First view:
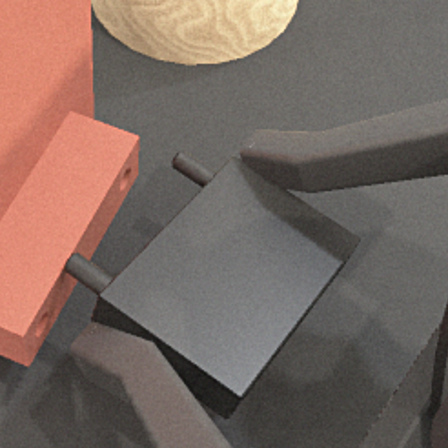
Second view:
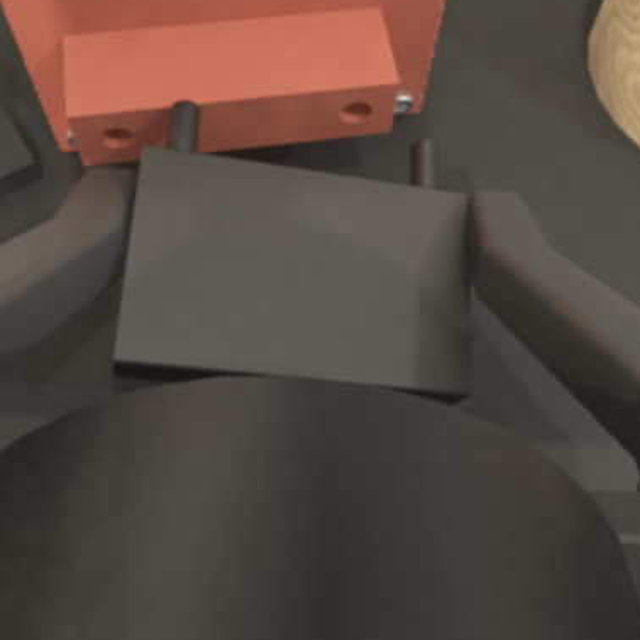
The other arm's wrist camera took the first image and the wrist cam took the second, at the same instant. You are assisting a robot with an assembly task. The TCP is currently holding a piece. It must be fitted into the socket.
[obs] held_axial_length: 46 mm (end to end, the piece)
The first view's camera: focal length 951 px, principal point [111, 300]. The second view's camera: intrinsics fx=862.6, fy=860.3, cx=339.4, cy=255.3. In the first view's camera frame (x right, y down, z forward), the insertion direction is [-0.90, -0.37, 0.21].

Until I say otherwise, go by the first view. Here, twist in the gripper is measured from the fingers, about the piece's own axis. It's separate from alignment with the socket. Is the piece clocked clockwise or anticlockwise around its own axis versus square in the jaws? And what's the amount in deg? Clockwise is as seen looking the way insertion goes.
clockwise, 11°
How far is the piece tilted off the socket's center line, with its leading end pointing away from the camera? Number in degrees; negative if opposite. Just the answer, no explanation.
1
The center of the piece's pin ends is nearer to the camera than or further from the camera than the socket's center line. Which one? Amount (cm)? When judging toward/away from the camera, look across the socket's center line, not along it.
further, 0.29 cm
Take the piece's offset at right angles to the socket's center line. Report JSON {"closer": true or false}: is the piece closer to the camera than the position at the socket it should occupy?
{"closer": false}
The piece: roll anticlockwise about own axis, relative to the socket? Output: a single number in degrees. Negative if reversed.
-11
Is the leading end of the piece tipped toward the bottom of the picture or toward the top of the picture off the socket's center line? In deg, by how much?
up, 13°
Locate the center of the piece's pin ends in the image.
[125, 206]
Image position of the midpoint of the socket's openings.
[85, 248]
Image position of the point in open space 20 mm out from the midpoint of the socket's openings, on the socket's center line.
[169, 282]
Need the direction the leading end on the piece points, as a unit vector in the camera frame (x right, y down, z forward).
[-0.80, -0.57, 0.20]
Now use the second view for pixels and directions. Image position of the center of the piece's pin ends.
[309, 125]
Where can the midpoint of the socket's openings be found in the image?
[239, 125]
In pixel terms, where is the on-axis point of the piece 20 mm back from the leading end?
[303, 232]
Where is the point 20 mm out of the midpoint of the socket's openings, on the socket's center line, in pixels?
[253, 223]
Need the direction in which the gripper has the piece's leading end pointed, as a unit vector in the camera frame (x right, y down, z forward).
[0.04, -0.93, 0.37]
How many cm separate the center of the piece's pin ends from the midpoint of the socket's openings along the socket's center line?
0.42 cm
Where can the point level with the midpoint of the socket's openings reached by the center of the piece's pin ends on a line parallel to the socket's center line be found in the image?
[305, 105]
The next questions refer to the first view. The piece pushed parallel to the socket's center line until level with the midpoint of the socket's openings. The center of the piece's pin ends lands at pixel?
[108, 199]
